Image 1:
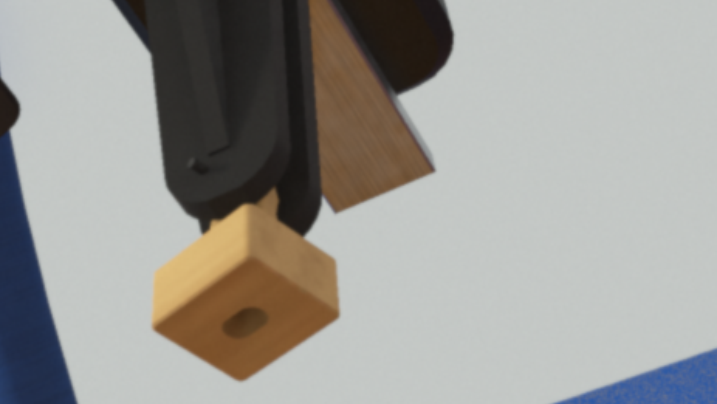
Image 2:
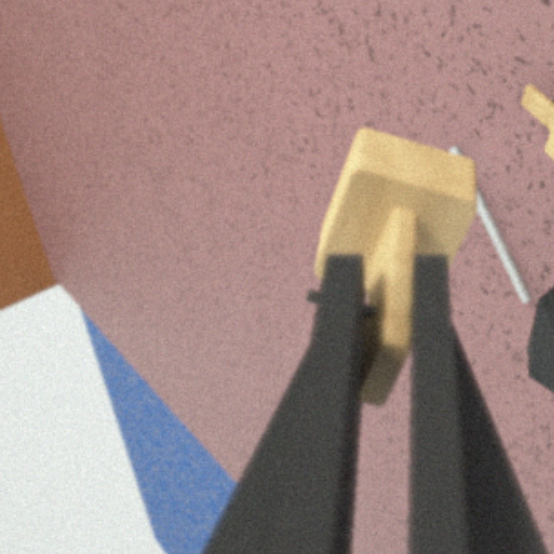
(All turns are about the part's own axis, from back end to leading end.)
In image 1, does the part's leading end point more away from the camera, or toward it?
Toward

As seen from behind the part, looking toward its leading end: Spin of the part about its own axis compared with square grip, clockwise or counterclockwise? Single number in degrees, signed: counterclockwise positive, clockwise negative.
-19

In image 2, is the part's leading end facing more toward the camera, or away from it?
Away

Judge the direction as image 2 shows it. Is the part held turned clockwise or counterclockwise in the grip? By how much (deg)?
Clockwise, 19°

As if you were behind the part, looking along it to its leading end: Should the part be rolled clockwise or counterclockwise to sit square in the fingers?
Counterclockwise

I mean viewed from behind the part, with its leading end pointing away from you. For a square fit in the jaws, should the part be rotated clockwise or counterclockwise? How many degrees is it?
Counterclockwise, 19°
